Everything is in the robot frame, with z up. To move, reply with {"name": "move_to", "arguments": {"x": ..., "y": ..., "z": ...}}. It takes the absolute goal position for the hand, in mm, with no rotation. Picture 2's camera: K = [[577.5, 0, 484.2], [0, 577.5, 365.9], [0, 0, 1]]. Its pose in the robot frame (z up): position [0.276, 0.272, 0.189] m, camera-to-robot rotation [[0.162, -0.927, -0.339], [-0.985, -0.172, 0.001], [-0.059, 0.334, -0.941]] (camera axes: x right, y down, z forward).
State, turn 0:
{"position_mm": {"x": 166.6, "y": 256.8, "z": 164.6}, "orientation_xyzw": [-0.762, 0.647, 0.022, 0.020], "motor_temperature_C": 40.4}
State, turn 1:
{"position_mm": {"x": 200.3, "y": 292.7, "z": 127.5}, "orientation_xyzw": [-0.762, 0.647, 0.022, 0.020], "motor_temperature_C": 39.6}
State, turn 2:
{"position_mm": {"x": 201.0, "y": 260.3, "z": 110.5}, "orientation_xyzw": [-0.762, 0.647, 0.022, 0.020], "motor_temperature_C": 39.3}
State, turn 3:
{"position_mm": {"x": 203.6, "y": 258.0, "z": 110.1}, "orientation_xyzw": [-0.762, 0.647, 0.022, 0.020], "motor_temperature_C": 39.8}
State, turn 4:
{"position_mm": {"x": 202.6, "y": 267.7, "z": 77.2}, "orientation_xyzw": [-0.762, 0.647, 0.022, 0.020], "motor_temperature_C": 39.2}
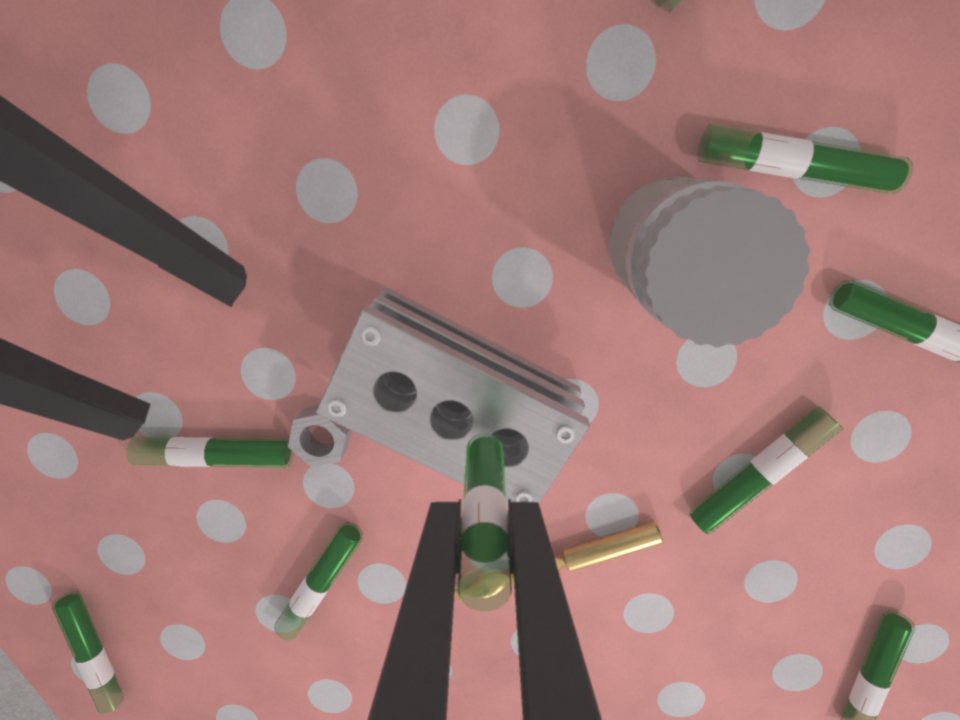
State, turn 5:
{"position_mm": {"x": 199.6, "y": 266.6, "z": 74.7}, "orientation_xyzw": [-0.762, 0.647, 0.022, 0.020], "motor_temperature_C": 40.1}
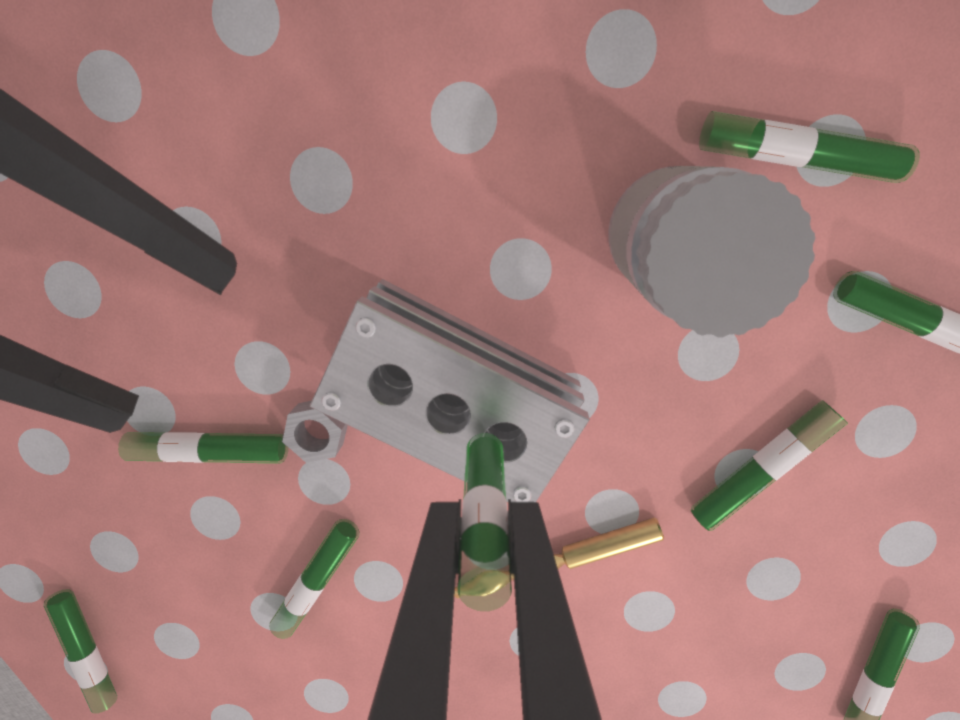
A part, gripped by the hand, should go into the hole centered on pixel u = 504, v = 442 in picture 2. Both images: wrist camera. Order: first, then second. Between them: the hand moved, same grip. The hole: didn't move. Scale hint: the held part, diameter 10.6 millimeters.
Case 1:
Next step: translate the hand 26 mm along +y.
{"name": "move_to", "arguments": {"x": 199.6, "y": 292.6, "z": 74.7}}

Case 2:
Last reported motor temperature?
40.1 C

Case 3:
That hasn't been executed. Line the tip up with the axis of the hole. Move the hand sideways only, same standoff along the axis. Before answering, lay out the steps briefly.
Now at {"x": 199.6, "y": 266.6, "z": 74.7}
Move by {"x": -0.4, "y": -5.7, "z": 0.0}
x: 199.6 - 0.4 = 199.2
y: 266.6 - 5.7 = 260.9
z: 74.7 + 0.0 = 74.7
=> {"name": "move_to", "arguments": {"x": 199.2, "y": 260.9, "z": 74.7}}
